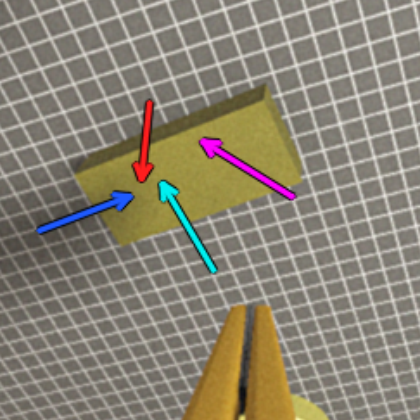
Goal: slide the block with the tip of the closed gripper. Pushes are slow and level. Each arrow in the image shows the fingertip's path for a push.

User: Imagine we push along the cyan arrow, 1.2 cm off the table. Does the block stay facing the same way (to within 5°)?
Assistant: No
